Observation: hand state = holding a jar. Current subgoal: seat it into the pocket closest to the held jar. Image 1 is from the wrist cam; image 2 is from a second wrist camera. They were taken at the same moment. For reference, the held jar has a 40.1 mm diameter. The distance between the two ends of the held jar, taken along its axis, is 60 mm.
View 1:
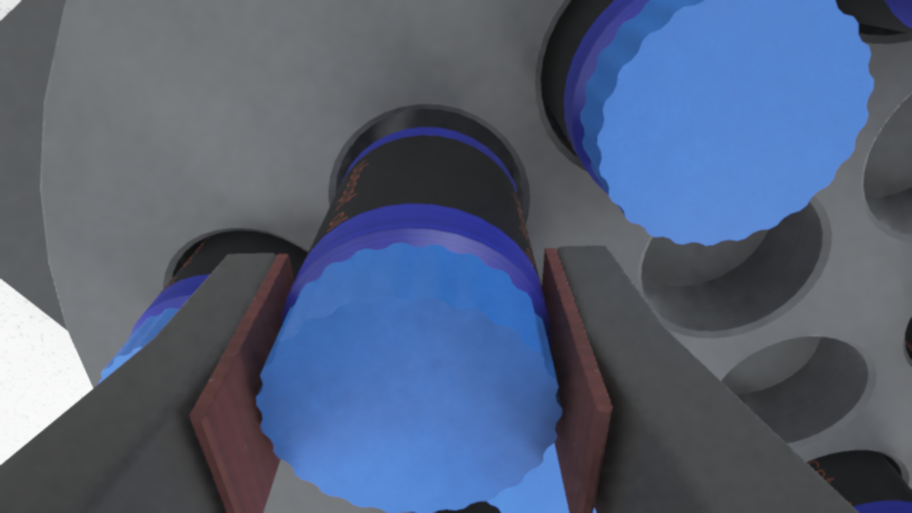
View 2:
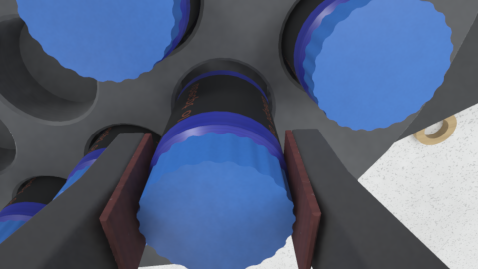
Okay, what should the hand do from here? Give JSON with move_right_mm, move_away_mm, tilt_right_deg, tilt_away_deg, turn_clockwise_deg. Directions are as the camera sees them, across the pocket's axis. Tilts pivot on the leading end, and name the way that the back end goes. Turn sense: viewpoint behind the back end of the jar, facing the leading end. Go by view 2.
{"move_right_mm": 0.1, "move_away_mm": 0.0, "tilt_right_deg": 0, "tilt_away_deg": 0, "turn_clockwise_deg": 0}
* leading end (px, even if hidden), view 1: (429, 212)
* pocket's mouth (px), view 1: (429, 205)
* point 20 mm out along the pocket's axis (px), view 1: (425, 247)
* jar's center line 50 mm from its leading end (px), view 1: (415, 364)
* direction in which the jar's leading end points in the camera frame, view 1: [0.00, -0.51, 0.86]
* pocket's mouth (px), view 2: (223, 110)
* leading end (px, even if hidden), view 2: (223, 114)
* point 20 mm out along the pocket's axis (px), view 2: (222, 132)
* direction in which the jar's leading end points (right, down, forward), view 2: [-0.02, -0.51, 0.86]
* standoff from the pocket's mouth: 4.0 mm
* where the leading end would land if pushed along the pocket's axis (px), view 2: (223, 110)
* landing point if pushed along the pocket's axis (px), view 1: (430, 204)
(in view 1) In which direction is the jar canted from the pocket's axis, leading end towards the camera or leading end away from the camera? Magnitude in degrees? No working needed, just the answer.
0 degrees
